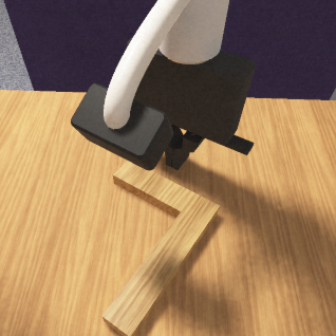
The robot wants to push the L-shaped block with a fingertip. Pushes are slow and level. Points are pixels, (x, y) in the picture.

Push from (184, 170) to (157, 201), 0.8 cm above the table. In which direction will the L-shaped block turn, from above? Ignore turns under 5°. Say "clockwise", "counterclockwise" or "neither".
counterclockwise
